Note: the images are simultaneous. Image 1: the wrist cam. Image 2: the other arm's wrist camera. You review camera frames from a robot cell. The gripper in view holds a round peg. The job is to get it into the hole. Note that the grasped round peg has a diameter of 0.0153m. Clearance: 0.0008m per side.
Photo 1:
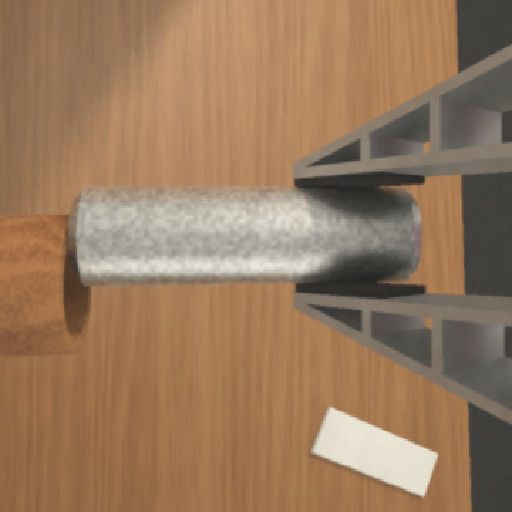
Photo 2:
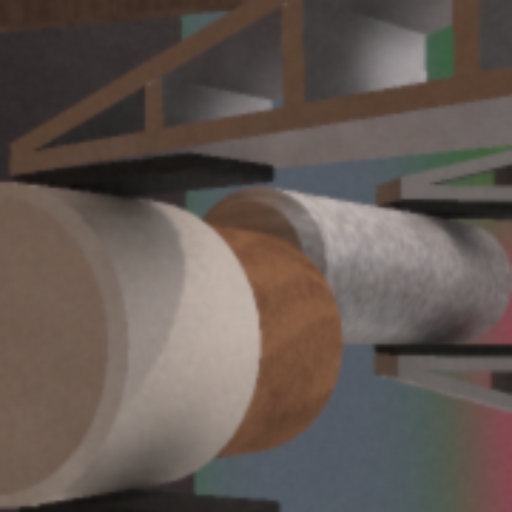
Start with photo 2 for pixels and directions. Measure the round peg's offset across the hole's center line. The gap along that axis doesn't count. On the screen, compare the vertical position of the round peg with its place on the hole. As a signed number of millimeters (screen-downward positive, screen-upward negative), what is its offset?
-7.2 mm

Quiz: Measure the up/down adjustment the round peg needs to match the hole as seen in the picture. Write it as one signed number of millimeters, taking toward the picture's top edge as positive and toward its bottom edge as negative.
-7.2 mm
